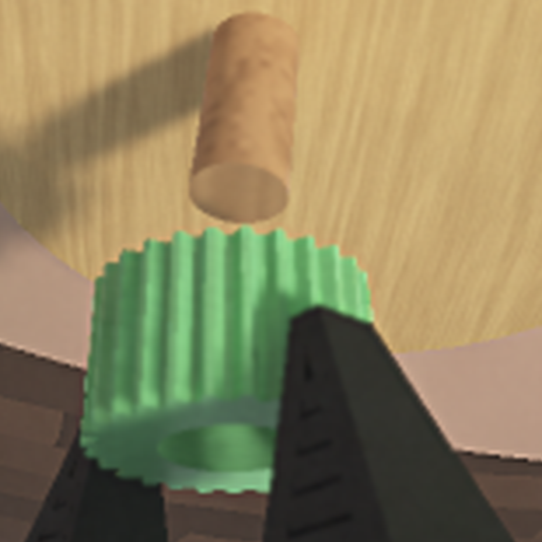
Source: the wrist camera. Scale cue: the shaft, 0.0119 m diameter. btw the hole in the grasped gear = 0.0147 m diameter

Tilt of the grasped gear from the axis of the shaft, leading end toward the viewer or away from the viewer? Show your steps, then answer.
If it were straight, the grasped gear would be seen about 58° from end-on
It's seen about 62° from end-on
Its back end leans 62 - 58 = 4° away from the viewer, so its leading end points toward the viewer
=> Toward
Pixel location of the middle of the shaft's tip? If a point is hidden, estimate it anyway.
(238, 194)
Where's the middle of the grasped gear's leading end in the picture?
(231, 296)
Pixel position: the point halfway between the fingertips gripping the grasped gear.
(215, 377)
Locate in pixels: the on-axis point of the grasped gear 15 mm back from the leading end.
(231, 419)
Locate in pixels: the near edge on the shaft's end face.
(242, 163)
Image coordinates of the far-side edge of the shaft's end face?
(235, 223)
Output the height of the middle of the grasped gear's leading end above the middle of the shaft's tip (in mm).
14.2 mm
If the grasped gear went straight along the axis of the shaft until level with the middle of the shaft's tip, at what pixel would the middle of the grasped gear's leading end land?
(243, 197)
